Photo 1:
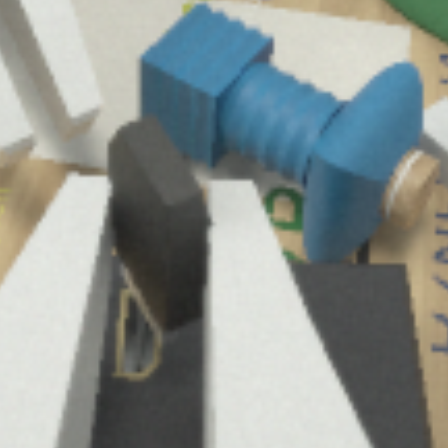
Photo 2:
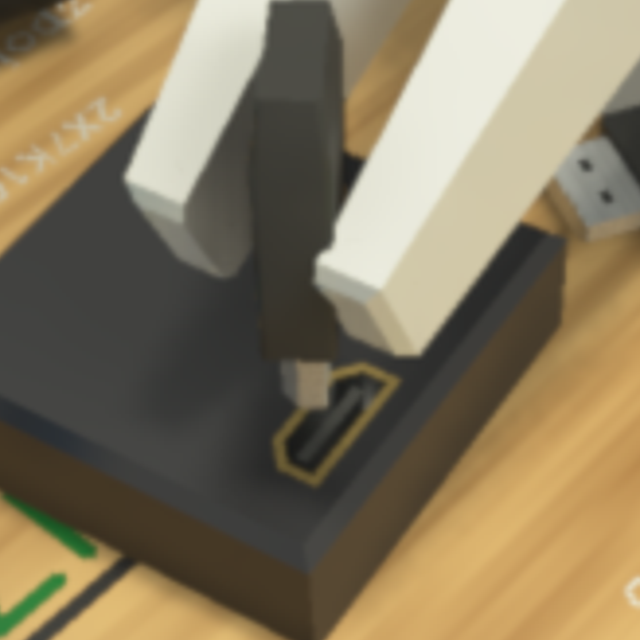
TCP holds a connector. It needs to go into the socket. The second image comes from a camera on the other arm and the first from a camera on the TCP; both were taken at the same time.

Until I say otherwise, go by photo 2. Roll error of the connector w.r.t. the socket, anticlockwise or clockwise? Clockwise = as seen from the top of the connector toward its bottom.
anticlockwise
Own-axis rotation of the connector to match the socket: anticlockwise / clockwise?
clockwise
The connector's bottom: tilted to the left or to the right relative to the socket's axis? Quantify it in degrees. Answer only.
left, 1 degree
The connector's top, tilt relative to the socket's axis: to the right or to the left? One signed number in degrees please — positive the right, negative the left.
1
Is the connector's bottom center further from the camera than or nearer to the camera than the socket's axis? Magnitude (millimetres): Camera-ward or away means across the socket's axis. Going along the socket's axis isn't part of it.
further, 1.3 mm
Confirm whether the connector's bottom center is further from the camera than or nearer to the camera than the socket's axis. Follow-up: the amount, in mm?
further, 1.3 mm
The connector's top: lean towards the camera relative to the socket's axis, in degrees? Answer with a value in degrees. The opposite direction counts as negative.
-3
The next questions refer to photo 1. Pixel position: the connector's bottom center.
x=153, y=305
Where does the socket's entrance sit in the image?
x=139, y=332
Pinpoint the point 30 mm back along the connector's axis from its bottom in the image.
x=158, y=195
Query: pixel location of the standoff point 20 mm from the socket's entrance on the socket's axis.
x=139, y=260
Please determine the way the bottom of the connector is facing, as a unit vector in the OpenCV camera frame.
[-0.05, 0.70, 0.71]
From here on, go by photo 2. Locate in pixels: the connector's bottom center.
x=308, y=359
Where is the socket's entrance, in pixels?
x=330, y=418
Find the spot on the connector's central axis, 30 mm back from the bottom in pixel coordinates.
x=297, y=124
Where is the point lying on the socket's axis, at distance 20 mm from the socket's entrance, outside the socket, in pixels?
x=322, y=285
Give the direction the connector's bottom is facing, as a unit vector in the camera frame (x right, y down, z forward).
[0.02, 0.69, 0.73]
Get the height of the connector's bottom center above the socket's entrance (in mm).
8.1 mm
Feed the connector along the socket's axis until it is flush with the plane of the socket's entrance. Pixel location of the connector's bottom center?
x=312, y=410
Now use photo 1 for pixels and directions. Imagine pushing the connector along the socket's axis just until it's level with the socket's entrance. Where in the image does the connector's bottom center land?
x=153, y=333
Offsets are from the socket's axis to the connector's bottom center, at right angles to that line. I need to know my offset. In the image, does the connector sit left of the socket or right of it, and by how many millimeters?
Right of it, 2.3 mm
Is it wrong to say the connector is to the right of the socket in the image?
No
